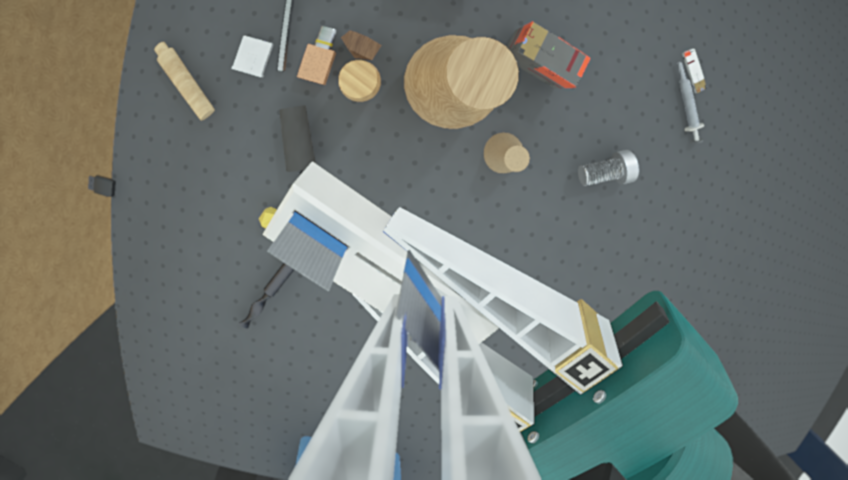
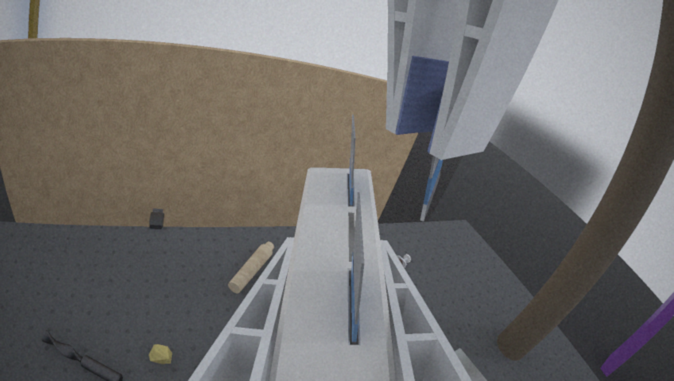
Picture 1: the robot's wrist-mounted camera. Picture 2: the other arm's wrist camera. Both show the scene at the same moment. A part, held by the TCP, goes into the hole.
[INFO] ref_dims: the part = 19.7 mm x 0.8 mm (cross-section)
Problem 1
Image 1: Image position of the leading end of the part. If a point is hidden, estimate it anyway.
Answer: (427, 277)
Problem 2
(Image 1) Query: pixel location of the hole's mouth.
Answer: (382, 271)
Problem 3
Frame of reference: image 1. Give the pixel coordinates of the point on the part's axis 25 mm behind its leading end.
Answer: (419, 343)
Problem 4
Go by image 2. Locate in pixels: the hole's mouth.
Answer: (351, 234)
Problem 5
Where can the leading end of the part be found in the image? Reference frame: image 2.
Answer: (430, 197)
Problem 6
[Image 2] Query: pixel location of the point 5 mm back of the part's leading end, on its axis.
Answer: (434, 178)
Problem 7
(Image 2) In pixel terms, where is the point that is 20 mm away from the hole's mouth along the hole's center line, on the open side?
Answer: (356, 167)
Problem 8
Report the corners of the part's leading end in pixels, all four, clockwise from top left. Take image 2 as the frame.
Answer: (436, 178), (439, 179), (423, 221), (420, 220)
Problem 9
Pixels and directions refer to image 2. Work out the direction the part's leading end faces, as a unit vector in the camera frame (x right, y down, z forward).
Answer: [-0.02, 0.85, 0.52]
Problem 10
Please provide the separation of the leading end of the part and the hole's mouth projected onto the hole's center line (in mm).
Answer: 16 mm
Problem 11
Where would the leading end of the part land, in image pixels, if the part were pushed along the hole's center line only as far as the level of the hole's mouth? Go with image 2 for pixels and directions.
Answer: (419, 249)
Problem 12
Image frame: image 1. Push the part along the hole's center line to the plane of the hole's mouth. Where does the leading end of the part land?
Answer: (430, 246)
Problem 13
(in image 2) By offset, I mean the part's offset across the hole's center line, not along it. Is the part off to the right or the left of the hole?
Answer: It's off to the right.
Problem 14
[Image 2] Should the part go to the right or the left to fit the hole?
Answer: It should go to the left.
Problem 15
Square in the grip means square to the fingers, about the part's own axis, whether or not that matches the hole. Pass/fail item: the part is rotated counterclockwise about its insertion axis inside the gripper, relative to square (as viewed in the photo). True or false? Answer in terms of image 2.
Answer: True
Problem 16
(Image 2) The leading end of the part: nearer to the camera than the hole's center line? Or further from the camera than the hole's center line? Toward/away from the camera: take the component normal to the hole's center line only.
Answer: Nearer
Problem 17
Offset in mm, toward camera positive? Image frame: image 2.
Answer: 2 mm
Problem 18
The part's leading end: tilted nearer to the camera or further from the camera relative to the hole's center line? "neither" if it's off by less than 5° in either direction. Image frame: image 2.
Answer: neither
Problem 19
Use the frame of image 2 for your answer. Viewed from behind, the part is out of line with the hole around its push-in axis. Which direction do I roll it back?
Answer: Counterclockwise
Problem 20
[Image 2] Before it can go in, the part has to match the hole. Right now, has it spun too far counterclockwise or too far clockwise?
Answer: clockwise
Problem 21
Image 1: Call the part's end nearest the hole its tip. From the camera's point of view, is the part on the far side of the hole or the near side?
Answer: The near side
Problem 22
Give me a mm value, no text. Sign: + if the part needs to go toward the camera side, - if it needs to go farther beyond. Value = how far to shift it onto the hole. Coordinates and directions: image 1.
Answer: -13
